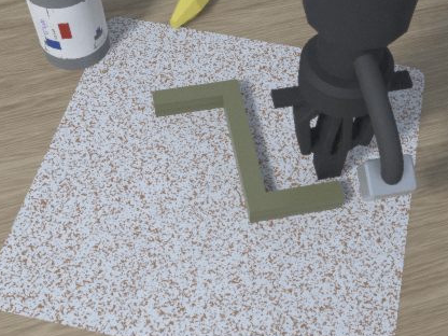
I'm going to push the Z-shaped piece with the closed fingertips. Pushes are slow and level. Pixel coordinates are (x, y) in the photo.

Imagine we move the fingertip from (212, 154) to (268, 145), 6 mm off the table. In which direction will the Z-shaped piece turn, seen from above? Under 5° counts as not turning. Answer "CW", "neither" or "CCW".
neither

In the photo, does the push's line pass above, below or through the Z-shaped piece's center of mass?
Through it

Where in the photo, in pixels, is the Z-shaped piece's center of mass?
(243, 147)

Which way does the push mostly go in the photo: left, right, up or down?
right
